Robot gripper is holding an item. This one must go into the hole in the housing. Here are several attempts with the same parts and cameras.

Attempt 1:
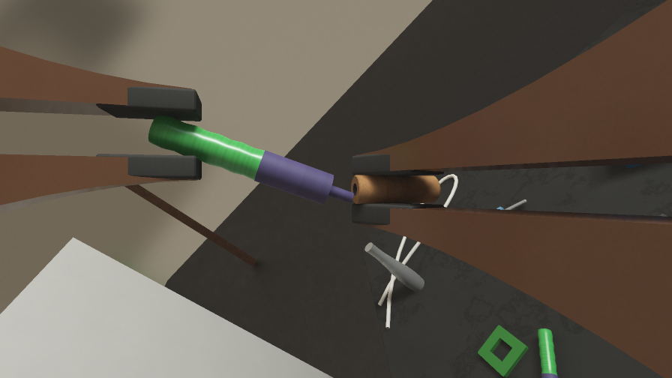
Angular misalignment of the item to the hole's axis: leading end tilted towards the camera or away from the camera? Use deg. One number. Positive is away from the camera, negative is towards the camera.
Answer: -4
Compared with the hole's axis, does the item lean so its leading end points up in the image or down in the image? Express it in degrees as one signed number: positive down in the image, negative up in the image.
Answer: 19
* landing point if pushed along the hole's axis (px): (353, 198)
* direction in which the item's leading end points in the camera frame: [0.93, 0.33, 0.17]

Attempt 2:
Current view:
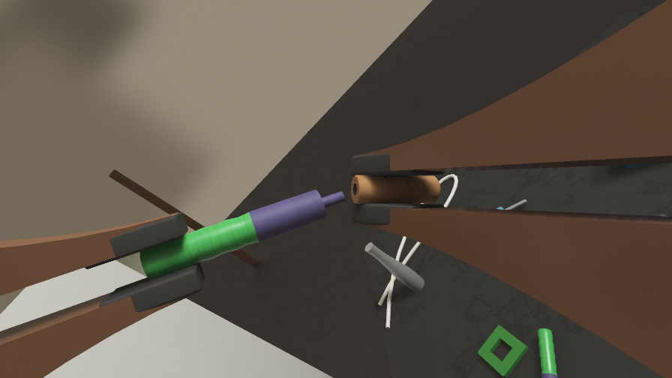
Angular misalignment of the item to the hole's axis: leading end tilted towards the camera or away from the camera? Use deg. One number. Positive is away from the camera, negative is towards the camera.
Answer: 2
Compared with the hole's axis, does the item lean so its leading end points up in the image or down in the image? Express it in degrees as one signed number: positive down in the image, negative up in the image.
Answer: -18
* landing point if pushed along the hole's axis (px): (349, 196)
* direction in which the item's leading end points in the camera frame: [0.91, -0.31, 0.28]

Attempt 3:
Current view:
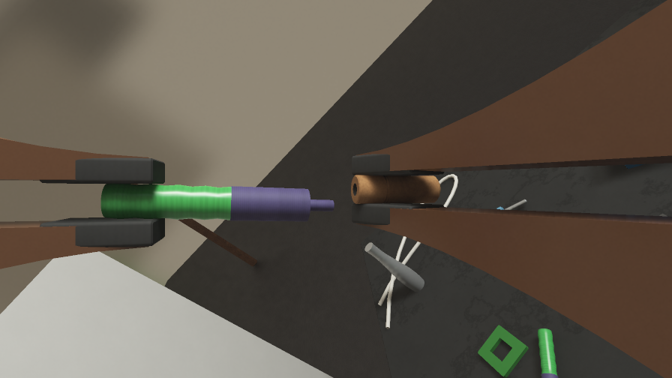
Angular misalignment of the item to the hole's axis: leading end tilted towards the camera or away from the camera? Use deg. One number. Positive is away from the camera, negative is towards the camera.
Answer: 2
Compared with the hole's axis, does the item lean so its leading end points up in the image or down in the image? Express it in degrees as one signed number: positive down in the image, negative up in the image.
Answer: 2
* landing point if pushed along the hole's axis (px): (355, 205)
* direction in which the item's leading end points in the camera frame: [0.96, 0.04, 0.28]

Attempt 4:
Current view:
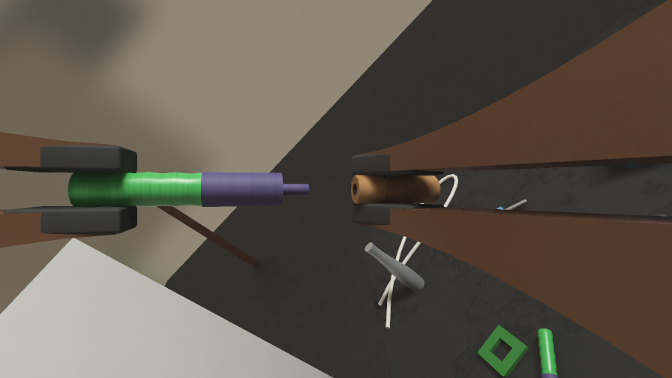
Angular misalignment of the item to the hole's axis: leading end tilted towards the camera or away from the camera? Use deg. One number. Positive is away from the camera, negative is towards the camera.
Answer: 0
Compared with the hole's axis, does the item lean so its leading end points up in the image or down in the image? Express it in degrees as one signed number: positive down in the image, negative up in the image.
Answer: 0
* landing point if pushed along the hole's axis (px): (354, 189)
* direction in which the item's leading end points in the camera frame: [0.97, 0.00, 0.26]

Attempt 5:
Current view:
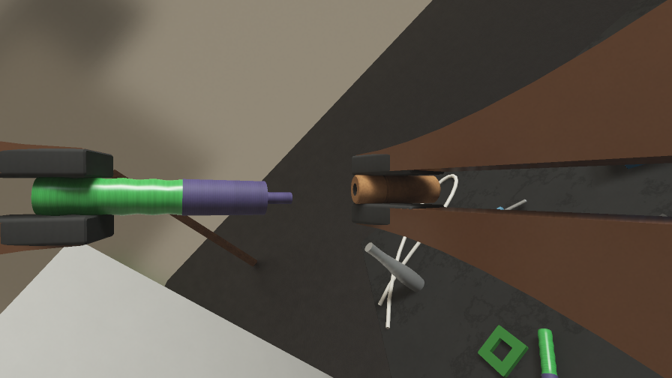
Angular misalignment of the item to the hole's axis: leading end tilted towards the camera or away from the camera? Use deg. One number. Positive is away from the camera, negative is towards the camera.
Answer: 8
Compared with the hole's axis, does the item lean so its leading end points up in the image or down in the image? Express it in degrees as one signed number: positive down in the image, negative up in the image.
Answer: 1
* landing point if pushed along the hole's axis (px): (354, 197)
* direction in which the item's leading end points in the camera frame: [0.92, 0.02, 0.40]

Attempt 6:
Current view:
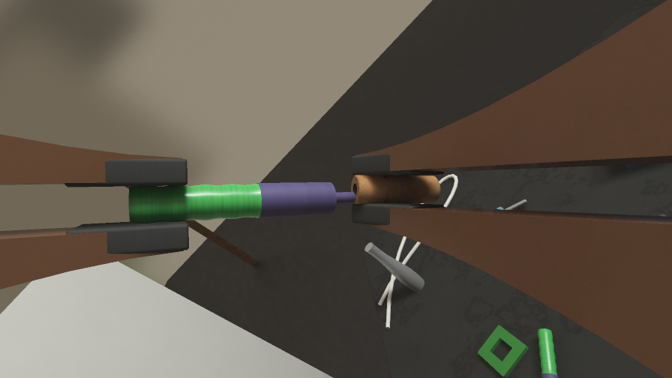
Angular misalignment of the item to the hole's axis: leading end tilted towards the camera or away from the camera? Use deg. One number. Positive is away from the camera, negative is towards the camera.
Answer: 10
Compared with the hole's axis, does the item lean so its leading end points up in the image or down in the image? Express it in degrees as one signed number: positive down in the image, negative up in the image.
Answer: -1
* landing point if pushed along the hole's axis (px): (354, 197)
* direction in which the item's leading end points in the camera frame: [0.91, -0.02, 0.42]

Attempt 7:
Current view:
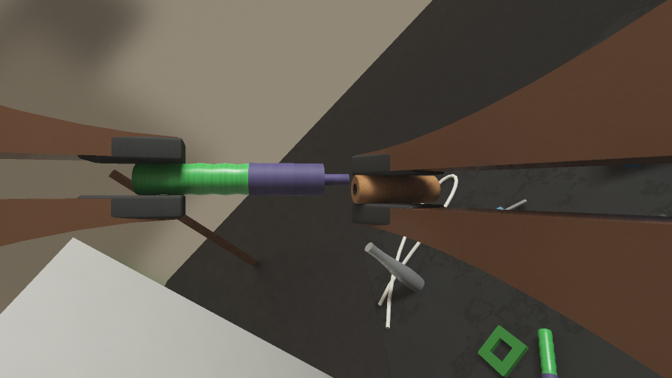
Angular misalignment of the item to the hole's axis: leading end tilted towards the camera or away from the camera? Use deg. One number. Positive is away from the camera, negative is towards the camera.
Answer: -6
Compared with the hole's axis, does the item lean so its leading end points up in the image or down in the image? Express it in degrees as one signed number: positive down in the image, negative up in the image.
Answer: 0
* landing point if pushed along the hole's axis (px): (354, 179)
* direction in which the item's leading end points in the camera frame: [0.99, 0.00, 0.16]

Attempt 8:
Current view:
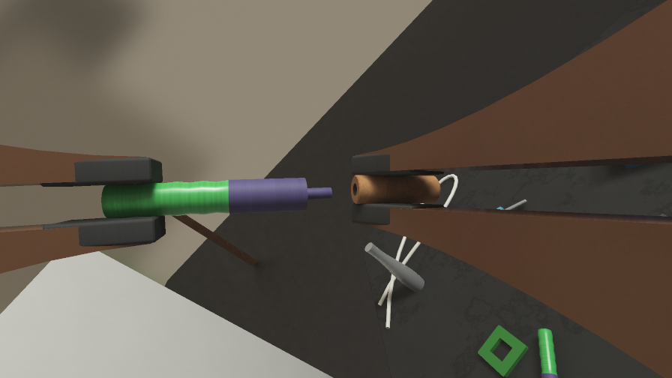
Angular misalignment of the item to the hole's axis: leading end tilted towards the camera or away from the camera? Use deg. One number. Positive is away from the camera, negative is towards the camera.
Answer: -1
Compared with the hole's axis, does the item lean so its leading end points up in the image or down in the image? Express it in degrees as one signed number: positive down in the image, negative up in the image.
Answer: -2
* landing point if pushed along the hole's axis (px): (354, 193)
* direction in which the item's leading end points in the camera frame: [0.97, -0.03, 0.25]
